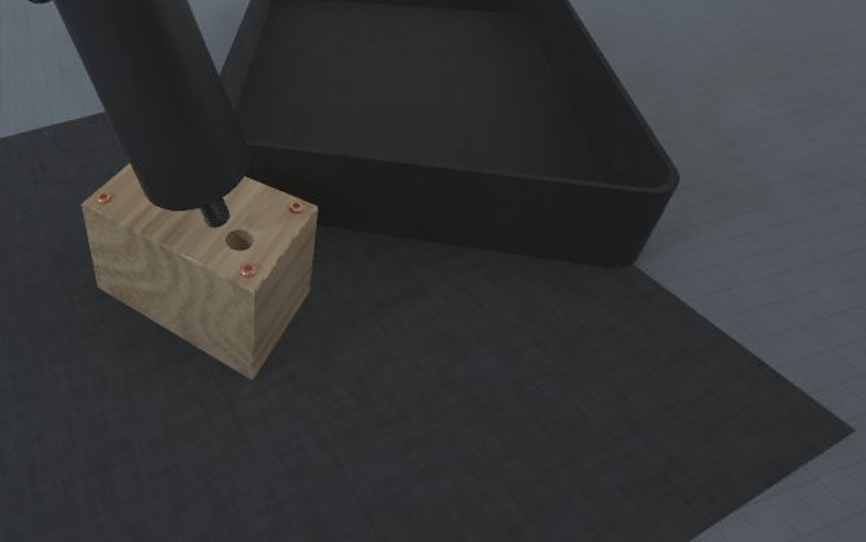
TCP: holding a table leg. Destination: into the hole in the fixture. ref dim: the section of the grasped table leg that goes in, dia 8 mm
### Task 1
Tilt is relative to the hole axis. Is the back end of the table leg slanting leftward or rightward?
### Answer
It slants leftward.

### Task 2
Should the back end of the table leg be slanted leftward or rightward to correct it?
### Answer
It should be slanted rightward.

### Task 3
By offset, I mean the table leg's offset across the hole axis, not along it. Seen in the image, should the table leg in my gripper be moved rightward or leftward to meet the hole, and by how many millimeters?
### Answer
Rightward, 6.6 mm

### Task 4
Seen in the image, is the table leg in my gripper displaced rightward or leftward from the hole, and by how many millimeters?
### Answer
Leftward, 6.6 mm

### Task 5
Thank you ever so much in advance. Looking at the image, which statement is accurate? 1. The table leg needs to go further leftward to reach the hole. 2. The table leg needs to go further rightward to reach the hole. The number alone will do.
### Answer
2

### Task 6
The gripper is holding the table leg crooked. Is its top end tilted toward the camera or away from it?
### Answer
toward
